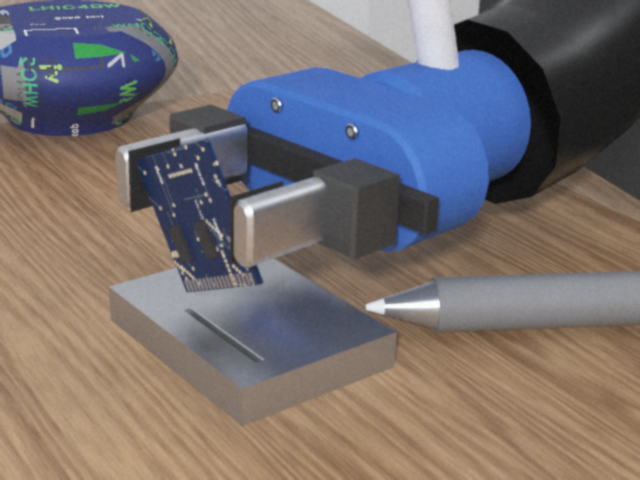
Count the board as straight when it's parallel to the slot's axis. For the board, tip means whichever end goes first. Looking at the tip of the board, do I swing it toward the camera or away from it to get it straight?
Away

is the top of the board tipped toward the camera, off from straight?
no

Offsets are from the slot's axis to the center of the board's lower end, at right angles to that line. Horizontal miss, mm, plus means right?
1 mm

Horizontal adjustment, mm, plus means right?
-1 mm

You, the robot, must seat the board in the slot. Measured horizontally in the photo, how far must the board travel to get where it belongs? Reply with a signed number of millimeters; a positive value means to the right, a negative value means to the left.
-1 mm

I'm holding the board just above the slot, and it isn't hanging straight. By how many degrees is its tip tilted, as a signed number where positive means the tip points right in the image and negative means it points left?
20°

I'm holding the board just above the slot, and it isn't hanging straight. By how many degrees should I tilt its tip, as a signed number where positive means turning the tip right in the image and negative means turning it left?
-20°
